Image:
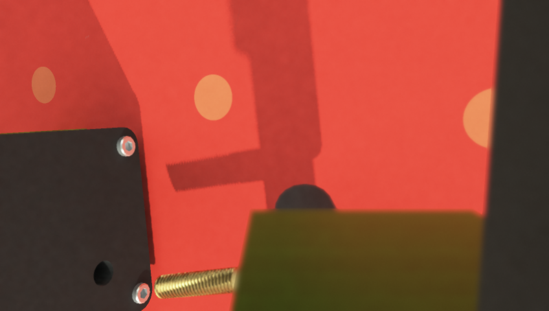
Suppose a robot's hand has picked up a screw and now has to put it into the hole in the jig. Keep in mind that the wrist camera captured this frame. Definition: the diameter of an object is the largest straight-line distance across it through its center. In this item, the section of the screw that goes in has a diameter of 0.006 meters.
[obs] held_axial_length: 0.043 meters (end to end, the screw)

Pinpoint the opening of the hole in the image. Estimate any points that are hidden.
[103, 273]
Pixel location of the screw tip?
[161, 286]
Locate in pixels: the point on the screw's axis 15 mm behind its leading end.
[210, 282]
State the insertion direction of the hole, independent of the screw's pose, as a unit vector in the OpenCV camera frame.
[-0.89, 0.03, 0.45]
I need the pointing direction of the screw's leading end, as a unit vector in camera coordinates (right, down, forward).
[-0.89, 0.20, 0.41]
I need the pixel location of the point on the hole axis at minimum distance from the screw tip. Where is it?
[156, 280]
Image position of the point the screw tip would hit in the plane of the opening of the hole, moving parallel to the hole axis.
[108, 279]
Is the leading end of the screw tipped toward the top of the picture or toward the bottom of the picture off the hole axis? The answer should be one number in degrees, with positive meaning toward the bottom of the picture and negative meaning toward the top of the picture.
10
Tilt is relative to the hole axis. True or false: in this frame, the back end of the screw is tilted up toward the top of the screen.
True
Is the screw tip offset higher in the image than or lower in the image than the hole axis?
lower
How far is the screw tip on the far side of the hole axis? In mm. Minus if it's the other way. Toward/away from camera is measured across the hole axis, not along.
2.3
